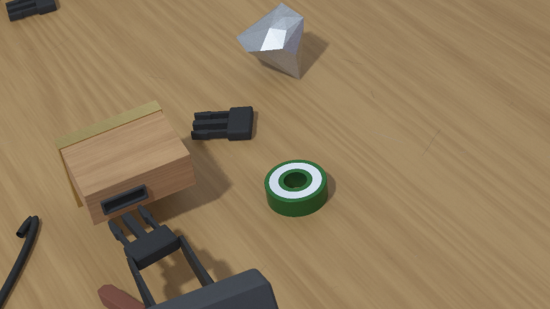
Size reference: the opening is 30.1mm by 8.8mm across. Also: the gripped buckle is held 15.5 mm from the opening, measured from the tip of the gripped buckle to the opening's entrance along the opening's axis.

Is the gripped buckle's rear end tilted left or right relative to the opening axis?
Right
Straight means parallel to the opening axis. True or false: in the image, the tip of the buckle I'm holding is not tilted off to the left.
False
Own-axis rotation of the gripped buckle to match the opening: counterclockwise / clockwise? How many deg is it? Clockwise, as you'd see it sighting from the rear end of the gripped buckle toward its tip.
0°
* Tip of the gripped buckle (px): (125, 216)
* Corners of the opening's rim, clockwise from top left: (103, 204), (143, 187), (146, 197), (106, 213)
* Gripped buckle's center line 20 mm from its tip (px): (139, 232)
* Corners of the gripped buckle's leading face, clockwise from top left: (107, 221), (140, 204), (142, 211), (109, 229)
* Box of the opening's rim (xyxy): [103, 187, 146, 213]
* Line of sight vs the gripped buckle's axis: 44°
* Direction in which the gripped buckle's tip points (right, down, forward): [-0.51, -0.48, 0.71]
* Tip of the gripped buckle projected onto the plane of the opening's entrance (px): (117, 203)
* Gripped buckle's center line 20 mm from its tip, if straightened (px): (135, 235)
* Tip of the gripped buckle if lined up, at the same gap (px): (132, 214)
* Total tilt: 9°
